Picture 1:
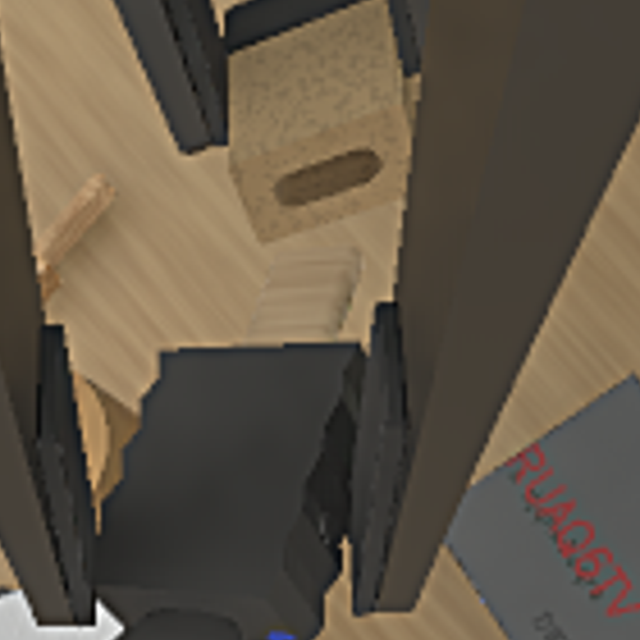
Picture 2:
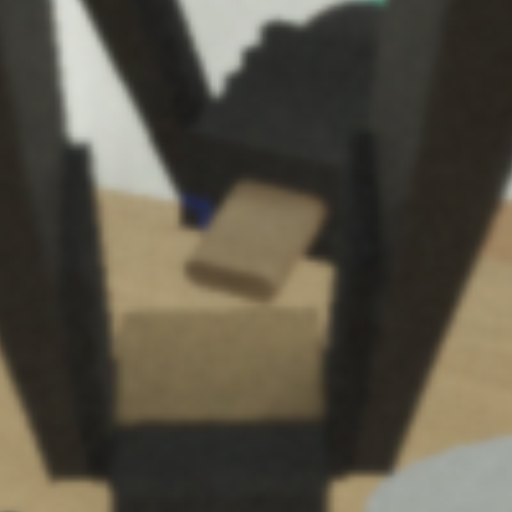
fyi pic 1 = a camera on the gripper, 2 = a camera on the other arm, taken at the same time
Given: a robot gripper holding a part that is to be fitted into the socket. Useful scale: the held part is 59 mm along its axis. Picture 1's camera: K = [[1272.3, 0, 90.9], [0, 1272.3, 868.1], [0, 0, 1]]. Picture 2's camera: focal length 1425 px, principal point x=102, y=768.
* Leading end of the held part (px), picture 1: x=319, y=258
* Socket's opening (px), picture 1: x=326, y=178
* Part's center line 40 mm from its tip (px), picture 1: x=195, y=606
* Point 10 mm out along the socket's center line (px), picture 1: x=331, y=252
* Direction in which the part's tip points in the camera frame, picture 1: [0.33, -0.93, 0.17]
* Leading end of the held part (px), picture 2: x=229, y=281
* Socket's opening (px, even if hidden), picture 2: x=219, y=361
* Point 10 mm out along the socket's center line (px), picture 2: x=219, y=298
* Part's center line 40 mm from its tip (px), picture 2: x=352, y=86
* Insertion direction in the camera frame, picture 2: [-0.05, 0.79, -0.61]
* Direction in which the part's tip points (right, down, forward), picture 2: [-0.40, 0.74, -0.54]
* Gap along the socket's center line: 11 mm
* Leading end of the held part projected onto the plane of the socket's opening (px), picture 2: x=230, y=352
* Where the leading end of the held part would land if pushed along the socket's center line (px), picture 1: x=314, y=175

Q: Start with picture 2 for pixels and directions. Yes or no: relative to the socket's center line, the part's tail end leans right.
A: Yes

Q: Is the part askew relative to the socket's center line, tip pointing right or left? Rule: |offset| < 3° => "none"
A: Left

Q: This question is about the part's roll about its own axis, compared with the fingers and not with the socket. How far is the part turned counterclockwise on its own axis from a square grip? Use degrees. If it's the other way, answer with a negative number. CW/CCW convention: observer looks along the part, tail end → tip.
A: 24.0

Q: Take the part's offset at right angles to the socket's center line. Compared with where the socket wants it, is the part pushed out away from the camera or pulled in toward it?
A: Pulled in

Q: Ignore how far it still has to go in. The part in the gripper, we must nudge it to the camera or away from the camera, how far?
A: Away from the camera, 1 mm.
